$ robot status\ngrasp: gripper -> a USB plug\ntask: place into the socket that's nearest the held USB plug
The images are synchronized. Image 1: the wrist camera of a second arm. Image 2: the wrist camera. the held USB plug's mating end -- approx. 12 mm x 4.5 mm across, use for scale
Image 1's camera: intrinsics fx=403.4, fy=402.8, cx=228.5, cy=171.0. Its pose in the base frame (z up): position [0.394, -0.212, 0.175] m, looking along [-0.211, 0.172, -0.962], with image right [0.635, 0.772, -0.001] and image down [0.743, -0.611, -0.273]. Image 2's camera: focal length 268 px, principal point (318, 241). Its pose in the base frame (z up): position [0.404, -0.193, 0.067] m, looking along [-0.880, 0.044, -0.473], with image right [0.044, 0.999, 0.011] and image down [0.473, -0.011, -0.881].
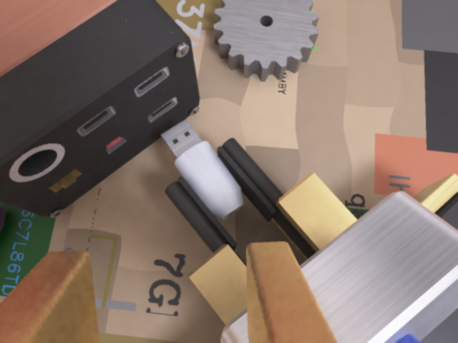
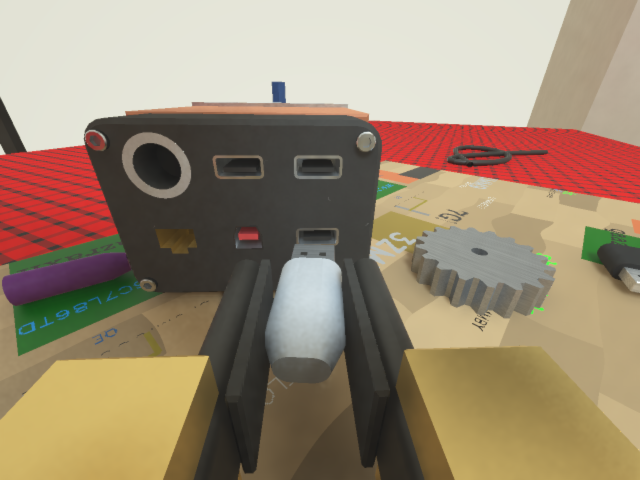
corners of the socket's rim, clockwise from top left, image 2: (298, 230), (336, 229), (336, 243), (298, 244)
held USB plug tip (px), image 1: (174, 128)
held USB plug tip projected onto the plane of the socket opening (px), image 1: (160, 111)
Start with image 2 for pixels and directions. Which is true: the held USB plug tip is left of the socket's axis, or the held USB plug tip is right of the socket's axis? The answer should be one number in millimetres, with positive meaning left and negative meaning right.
1
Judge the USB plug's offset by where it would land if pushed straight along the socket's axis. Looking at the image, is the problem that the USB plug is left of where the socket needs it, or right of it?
It's left of it.
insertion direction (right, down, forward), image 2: [-0.04, -0.47, 0.88]
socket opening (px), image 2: (317, 237)
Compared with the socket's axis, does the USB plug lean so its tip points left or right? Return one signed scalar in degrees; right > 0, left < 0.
5
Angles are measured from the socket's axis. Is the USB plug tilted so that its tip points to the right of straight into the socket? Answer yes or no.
yes
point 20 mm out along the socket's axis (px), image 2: (320, 270)
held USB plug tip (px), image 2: (314, 250)
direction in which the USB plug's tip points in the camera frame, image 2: [0.04, -0.47, 0.88]
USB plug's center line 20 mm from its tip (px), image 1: (202, 168)
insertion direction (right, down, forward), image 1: [-0.64, -0.74, 0.21]
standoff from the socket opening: 9 mm
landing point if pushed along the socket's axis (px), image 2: (313, 236)
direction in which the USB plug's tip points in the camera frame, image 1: [-0.57, -0.79, 0.22]
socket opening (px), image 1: (162, 110)
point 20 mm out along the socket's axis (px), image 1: (193, 146)
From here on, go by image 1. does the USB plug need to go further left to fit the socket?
no
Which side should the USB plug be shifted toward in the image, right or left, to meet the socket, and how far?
Right, 1 mm
